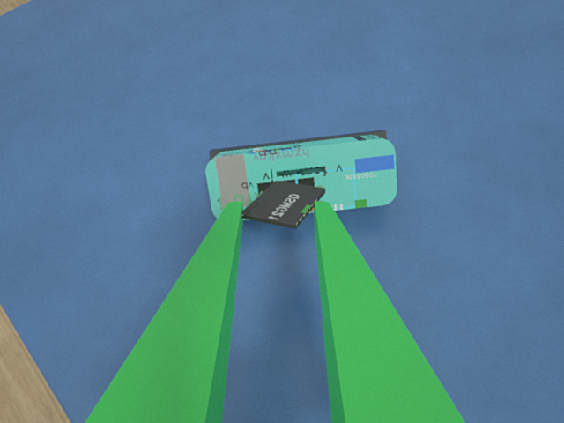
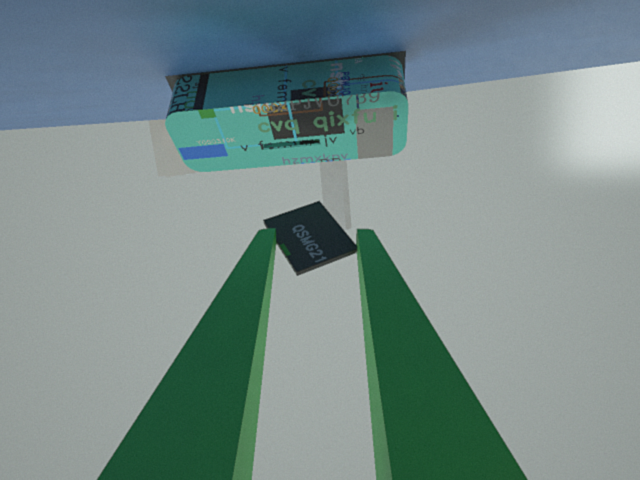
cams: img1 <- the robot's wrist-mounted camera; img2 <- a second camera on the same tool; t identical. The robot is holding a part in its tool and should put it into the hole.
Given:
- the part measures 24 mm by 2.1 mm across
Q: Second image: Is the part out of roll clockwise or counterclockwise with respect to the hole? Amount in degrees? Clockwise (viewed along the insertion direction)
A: clockwise, 6.5°
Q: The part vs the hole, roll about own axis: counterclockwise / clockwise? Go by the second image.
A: clockwise
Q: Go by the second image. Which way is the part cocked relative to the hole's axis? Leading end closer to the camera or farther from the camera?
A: farther
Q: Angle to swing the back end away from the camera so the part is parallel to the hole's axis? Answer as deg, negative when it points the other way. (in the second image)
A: +17.6
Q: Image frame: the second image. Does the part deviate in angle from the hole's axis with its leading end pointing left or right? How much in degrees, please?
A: left, 24.2°
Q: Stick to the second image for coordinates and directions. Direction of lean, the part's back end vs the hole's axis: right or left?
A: right
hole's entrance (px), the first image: (300, 171)
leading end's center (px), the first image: (300, 186)
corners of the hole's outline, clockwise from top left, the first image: (277, 171), (323, 166), (323, 171), (277, 176)
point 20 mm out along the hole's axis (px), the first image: (301, 179)
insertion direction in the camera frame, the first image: [0.01, -0.27, 0.96]
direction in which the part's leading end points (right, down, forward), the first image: [0.44, -0.47, 0.77]
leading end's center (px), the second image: (291, 211)
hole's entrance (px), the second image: (290, 144)
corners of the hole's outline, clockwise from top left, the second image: (262, 144), (318, 139), (319, 144), (263, 149)
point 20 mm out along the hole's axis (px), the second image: (289, 179)
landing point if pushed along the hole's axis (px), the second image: (293, 144)
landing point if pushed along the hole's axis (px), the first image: (298, 171)
